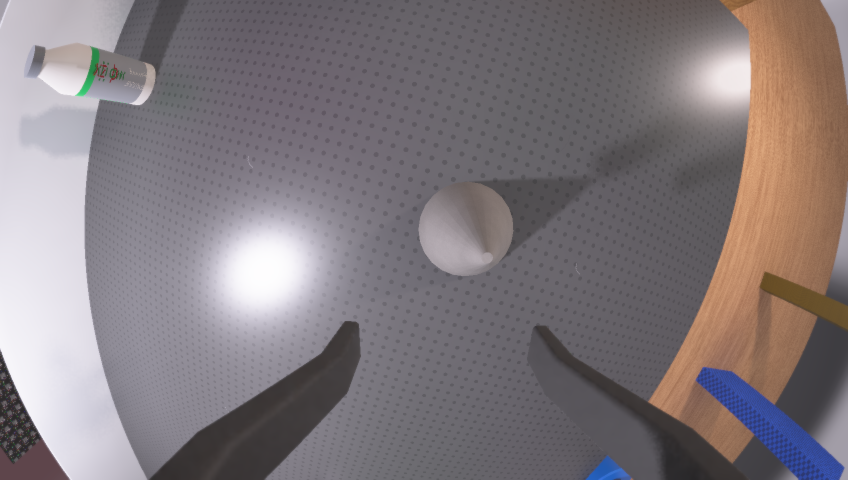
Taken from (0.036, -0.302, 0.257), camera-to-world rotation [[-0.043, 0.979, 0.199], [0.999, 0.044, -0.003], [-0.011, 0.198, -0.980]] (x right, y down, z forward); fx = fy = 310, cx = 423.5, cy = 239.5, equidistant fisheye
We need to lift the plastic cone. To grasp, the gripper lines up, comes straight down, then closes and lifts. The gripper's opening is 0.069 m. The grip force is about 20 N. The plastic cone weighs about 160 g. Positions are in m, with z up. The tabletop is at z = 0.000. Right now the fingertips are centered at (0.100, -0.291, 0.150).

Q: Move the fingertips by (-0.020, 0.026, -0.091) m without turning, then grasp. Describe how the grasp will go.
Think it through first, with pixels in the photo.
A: Open fingertips: (427, 245) and (528, 249)
Their height above the table: 0.060 m
Way in: clear.
The fingers overlap it by 0.033 m from their tips.
Width at the pads: 0.032 m
Once gripped, the pads press on it about 20° from head-on.
Weight: about 160 g
Center of mass: (470, 235), 0.002 m horizontally from the middle of where it's gripped
The pads can hold that.
Answer: It's held firmly, and lifts cleanly.
